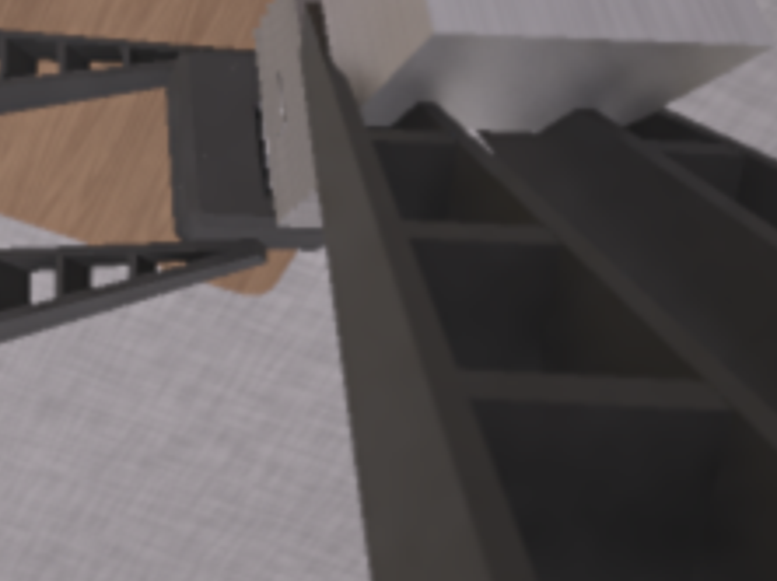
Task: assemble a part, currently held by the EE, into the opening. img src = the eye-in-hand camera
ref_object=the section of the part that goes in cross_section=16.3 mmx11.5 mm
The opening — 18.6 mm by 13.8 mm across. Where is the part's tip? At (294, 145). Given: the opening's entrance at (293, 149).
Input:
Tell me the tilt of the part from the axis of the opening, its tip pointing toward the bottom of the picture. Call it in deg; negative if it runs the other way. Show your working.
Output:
Tip at (294, 145)
50 mm back along its center line: (383, 45)
If it were straight, that would be at (383, 45)
The difference has a component of 0.5 px toward the top of the picture
At about 6.63 px/mm, that's 0.5 / 6.63 = 0.1 mm
Its rear end leans asin(0.1 / 50) = 0° that way
So: 0
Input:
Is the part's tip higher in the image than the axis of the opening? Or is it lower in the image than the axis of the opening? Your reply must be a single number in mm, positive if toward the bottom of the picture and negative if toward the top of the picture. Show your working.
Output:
Tip at (294, 145), opening at (293, 149)
Gap along the axis ≈ 16.2 mm
Pushed straight in, it lands at (273, 168)
Its miss has a component of 19.3 px toward the bottom of the picture
Scale that way ≈ 4.91 px/mm
Offset = 19.3 / 4.91 = 3.9 mm
So: 3.9
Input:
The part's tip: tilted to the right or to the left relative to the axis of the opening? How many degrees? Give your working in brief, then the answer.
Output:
Tip at (294, 145)
50 mm back along its center line: (383, 45)
If it were straight, that would be at (383, 45)
The difference has a component of 0.1 px to the left
At about 6.77 px/mm, that's 0.1 / 6.77 = 0.0 mm
Its rear end leans asin(0.0 / 50) = 0° that way
So: 0 degrees
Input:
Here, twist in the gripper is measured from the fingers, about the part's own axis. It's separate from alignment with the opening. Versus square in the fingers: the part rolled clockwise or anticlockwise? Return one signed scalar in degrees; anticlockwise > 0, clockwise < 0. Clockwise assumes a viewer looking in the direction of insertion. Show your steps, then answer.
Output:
Across its tip, its midline runs from (288, 106) to (300, 186)
Square in the fingers, that would run from (288, 106) to (300, 186)
So it's rolled about 0°
So: 0
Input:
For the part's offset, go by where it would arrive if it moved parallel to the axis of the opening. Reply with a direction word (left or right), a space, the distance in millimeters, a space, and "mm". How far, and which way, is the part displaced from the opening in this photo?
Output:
left 4.8 mm
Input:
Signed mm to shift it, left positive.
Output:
-4.8 mm
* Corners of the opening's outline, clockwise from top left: (255, 104), (319, 107), (333, 196), (266, 193)
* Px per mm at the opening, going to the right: 4.7
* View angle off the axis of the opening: 23 degrees
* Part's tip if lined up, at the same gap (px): (314, 125)
